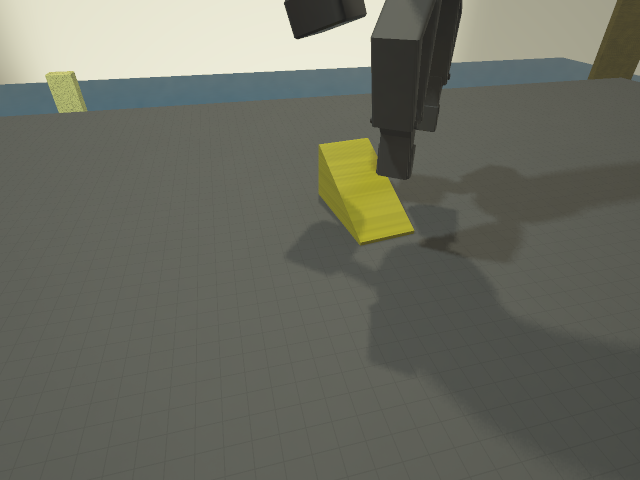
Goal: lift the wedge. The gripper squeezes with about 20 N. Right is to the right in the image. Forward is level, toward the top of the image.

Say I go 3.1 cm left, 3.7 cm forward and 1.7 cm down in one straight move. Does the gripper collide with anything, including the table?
No
